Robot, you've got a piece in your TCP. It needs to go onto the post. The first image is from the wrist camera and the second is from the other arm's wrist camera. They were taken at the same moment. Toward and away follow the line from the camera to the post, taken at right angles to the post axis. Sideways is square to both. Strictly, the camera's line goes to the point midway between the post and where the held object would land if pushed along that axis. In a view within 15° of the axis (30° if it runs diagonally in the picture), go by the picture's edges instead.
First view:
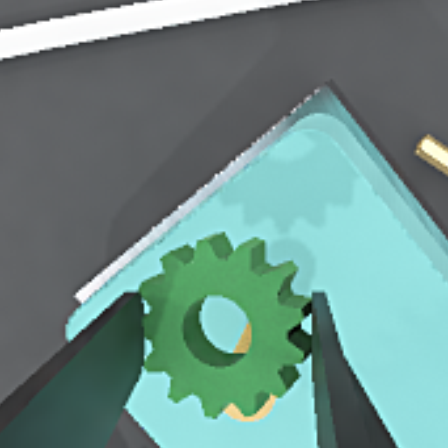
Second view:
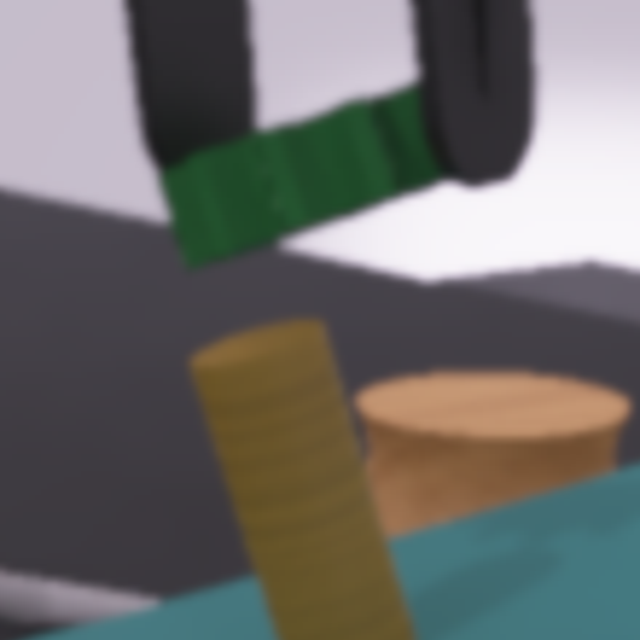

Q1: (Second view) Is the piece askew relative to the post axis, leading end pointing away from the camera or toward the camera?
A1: toward
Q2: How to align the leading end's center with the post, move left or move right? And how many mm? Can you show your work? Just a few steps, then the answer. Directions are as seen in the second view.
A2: Leading end at [351, 214], post at [255, 342]
Gap along the axis ≈ 6.5 mm
Pushed straight on, it lands at [370, 278]
Its miss has a component of 128.4 px right
Scale that way ≈ 10.73 px/mm
Offset = 128.4 / 10.73 = 12.0 mm
So: left, 12.0 mm
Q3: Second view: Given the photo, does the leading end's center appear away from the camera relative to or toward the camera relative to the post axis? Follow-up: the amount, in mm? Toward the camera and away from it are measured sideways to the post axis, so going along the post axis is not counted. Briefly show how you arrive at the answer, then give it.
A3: The second view: leading end at [351, 214], post at [255, 342]
The first view: leading end at [233, 319], post at [245, 394]
Let g be the gap along the axis, d the offset away from the second view's camera, and s the offset to the right in the second view
s ≈ 12.0 mm
In the second view it looks 9.1 mm out along the axis: 0.98 g + 0.19 d - 0.01 s = 9.1
In the first view it looks -7.8 mm across the axis (right is positive): -0.89 d + 0.45 s = -7.8
Solving: g = 6.5 mm, d = 14.8 mm
So: away, 14.8 mm
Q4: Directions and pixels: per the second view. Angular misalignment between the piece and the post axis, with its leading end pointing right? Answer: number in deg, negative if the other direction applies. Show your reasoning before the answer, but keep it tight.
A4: Leading end at [351, 214]
10 mm back along its center line: [318, 116]
If it were straight, that would be at [322, 115]
The difference has a component of 3.9 px left
At about 10.42 px/mm, that's 3.9 / 10.42 = 0.4 mm
Its rear end leans asin(0.4 / 10) = 2° that way, so its leading end points right
So: 2
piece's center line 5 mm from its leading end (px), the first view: [224, 326]
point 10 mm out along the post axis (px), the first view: [236, 416]
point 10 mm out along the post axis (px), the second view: [223, 236]
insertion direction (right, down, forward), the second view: [0.27, 0.94, 0.20]
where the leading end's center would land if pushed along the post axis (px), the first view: [239, 308]
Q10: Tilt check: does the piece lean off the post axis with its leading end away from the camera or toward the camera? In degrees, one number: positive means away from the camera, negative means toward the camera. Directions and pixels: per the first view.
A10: 2
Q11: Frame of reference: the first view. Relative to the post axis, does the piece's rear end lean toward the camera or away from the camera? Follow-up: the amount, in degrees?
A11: toward, 2 deg
